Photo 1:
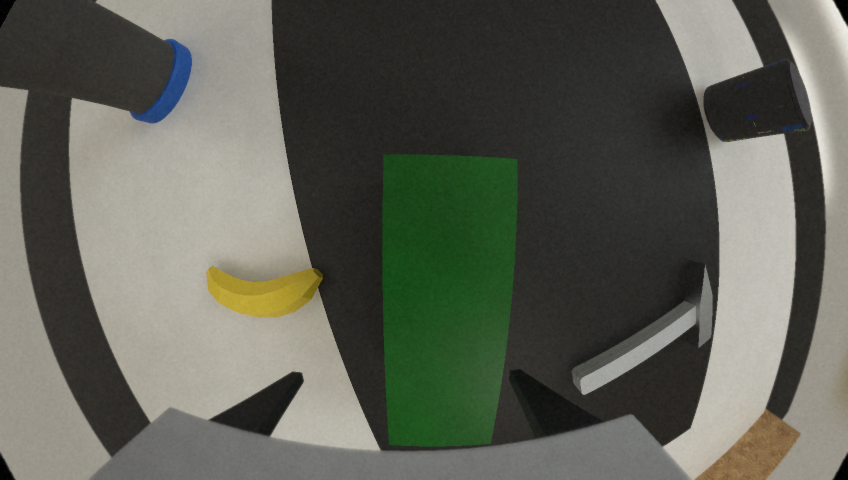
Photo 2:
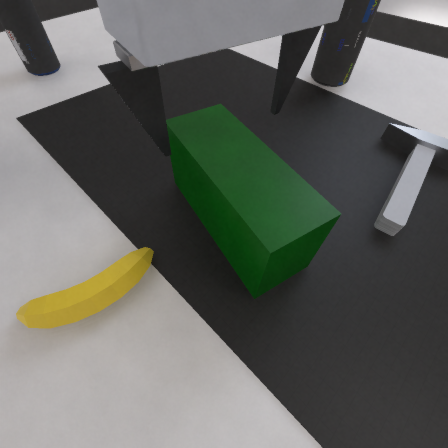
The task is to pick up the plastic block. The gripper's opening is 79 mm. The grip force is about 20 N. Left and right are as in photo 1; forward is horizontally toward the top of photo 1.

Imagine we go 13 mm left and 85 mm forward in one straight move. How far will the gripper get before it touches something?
All the way
